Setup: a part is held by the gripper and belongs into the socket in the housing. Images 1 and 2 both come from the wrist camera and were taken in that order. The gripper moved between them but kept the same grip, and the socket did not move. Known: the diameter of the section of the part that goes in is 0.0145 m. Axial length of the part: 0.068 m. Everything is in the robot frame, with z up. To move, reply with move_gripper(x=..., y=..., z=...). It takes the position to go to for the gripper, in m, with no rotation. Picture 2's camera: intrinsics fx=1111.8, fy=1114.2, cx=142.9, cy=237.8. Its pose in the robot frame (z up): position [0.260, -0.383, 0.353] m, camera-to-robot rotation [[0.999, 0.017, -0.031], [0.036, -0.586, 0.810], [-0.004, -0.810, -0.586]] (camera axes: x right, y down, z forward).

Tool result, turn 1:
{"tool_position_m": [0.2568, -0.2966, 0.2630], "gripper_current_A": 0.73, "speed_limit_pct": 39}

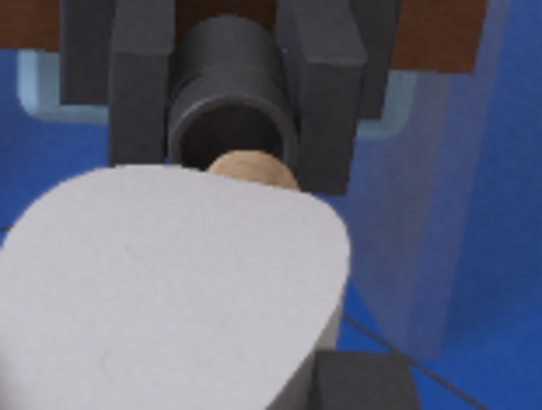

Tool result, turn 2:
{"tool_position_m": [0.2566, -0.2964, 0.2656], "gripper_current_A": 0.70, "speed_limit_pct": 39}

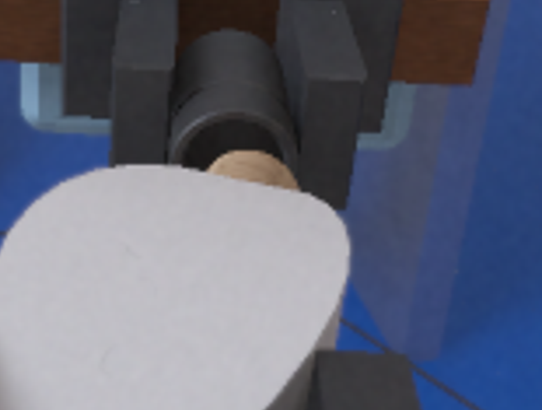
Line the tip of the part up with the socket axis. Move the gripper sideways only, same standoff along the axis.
move_gripper(x=0.2541, y=-0.2964, z=0.2656)
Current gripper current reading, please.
0.70 A
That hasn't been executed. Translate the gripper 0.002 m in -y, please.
move_gripper(x=0.2566, y=-0.2984, z=0.2656)
